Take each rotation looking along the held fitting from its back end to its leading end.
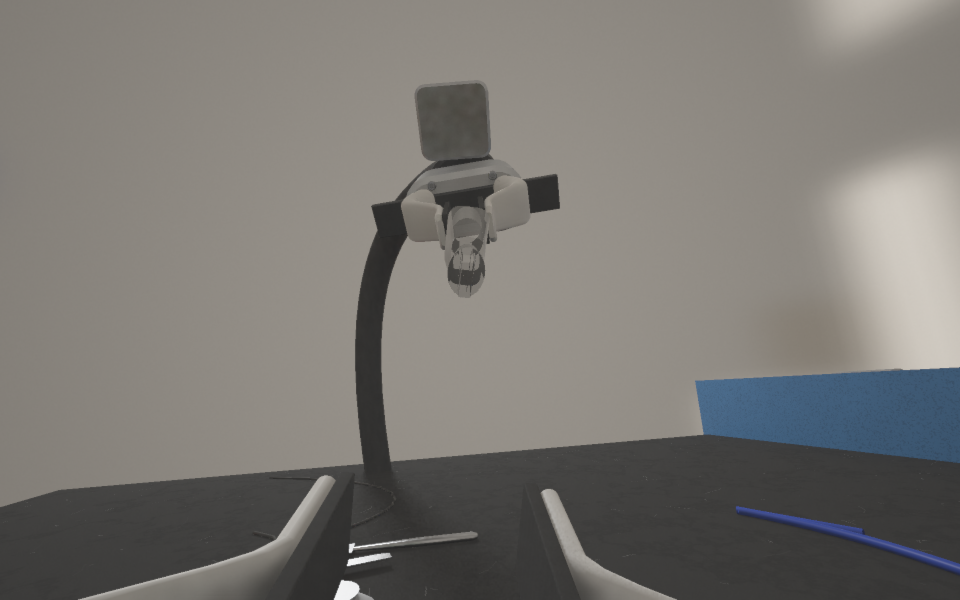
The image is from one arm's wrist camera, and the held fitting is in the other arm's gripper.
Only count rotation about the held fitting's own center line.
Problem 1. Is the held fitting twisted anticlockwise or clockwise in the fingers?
anticlockwise
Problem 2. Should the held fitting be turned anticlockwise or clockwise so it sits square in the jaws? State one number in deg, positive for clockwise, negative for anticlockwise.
+16
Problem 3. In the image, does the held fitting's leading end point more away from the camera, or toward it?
toward
